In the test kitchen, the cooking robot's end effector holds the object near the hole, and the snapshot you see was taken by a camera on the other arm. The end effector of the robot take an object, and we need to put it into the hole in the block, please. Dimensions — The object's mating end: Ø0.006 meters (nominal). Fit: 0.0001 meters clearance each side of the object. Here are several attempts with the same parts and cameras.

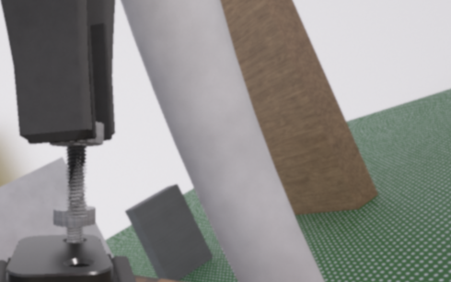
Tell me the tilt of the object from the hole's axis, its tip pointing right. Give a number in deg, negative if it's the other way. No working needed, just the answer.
-1
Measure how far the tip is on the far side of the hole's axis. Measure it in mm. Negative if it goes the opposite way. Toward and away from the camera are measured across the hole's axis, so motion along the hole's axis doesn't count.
1.8
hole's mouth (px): [79, 262]

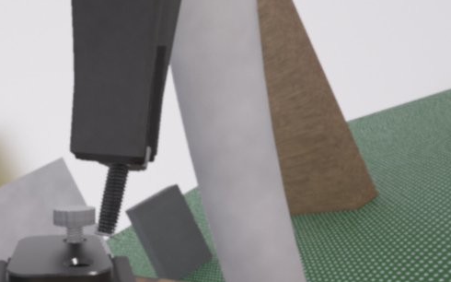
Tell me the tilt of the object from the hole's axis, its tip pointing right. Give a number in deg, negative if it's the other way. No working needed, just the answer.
-13
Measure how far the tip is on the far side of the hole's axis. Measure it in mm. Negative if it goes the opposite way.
-2.3
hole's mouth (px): [79, 262]

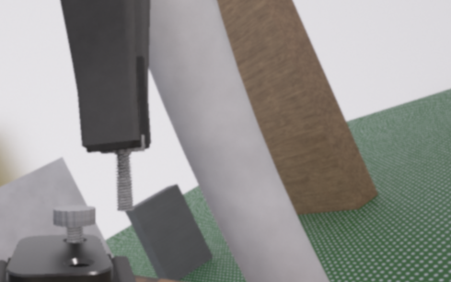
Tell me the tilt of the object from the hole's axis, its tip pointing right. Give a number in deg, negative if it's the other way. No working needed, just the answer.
2
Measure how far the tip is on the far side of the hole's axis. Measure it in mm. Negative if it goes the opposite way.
30.8
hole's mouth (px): [79, 262]

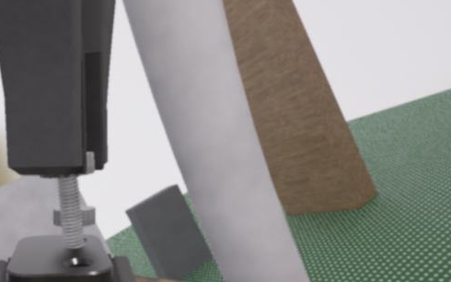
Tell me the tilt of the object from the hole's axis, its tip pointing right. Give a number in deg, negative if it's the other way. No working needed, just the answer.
3
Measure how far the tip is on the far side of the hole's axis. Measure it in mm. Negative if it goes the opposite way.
0.4
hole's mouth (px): [79, 262]

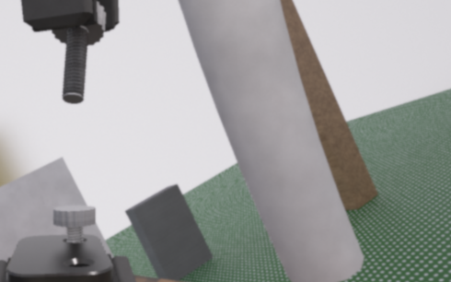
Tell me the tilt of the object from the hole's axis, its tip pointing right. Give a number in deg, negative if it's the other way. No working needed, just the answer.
-5
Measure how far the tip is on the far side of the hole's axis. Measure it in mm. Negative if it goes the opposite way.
3.6
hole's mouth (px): [79, 262]

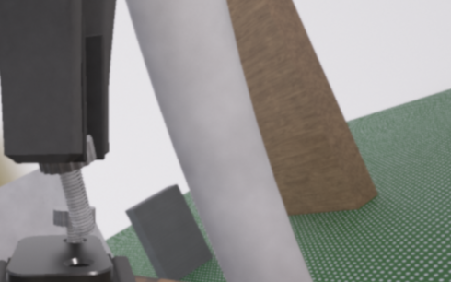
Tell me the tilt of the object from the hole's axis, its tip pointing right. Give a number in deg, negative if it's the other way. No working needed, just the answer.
12
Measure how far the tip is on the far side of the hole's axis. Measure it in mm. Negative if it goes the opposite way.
1.5
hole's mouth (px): [79, 262]

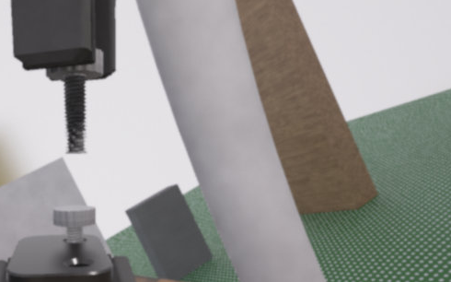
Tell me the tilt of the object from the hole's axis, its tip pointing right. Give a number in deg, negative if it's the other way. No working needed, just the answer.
0
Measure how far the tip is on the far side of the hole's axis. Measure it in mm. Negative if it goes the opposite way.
0.0
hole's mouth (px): [79, 262]

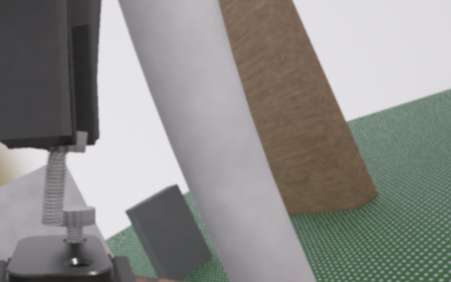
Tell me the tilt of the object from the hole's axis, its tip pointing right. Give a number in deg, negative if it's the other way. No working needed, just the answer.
-7
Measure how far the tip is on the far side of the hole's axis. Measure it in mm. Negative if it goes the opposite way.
0.3
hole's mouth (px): [79, 262]
